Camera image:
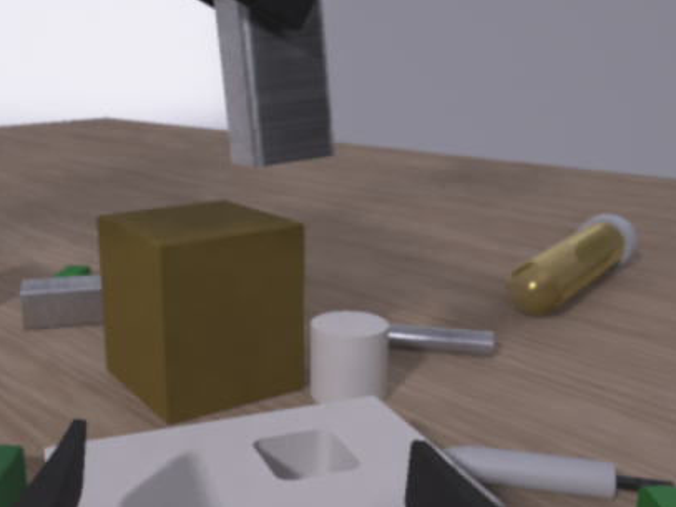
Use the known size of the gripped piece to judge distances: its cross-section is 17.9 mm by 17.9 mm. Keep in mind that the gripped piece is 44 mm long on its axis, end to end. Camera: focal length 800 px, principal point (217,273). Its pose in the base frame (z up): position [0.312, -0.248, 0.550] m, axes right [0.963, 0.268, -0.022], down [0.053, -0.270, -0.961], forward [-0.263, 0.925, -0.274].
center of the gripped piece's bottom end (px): (282,159)
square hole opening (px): (305,453)
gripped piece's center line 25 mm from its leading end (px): (270,36)
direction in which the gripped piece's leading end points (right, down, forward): [0.12, 0.97, 0.23]
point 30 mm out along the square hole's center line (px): (306,330)
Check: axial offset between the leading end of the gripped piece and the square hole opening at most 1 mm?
no
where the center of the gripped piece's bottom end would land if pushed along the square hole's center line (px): (282,447)
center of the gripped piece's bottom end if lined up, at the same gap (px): (307,160)
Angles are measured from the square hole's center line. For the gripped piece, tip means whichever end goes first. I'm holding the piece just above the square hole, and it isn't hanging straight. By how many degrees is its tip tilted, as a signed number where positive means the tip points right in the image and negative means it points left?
6°
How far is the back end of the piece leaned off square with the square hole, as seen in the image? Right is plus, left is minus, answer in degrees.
-6°
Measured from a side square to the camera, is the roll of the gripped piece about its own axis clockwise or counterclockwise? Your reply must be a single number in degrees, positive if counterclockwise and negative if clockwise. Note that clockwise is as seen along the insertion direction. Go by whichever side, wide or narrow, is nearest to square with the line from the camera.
21
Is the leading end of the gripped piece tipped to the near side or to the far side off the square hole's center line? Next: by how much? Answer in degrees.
near side, 2 degrees
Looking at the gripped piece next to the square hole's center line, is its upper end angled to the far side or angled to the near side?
far side
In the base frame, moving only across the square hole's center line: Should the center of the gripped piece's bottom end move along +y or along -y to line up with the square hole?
-y
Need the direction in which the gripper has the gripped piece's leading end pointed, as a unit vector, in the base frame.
[0.10, -0.02, -0.99]
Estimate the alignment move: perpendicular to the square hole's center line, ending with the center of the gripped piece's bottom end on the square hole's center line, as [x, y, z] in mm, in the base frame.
[5.7, -1.6, 0.0]
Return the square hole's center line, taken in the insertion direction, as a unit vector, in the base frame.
[0.00, 0.00, -1.00]
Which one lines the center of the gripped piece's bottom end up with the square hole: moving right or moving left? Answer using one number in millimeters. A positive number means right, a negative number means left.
5.4
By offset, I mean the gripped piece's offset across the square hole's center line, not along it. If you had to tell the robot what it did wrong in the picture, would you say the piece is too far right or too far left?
I'd say it's too far left.
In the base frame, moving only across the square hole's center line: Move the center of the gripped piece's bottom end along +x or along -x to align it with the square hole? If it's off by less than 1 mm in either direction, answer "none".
+x
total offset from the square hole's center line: 6.0 mm
